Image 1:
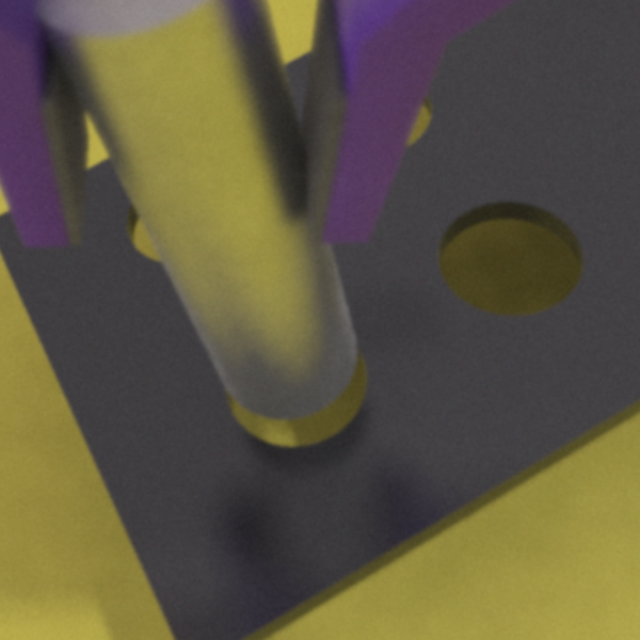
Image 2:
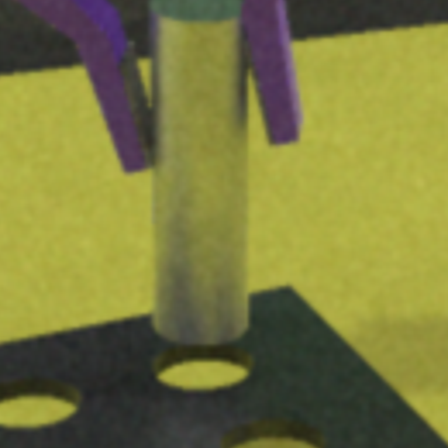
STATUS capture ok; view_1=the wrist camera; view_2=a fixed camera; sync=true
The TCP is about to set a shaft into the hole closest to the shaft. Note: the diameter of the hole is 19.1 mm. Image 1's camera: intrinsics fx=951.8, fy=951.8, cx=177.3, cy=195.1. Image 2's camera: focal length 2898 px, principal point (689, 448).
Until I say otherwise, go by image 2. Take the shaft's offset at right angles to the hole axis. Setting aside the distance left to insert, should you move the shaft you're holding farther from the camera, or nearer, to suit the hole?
Nearer
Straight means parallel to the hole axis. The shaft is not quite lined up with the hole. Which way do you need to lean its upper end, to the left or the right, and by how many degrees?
To the left, 2°
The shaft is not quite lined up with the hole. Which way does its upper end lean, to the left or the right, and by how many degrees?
To the right, 2°
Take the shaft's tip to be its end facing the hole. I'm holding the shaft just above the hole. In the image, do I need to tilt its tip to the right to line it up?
Yes
